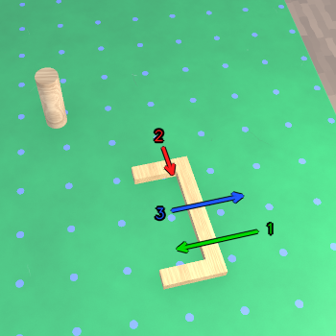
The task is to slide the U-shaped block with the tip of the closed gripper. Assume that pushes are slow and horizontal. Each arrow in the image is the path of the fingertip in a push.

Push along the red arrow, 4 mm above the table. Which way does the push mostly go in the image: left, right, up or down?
down

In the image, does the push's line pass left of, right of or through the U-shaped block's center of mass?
Through it

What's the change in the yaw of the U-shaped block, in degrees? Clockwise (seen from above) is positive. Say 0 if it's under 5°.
0
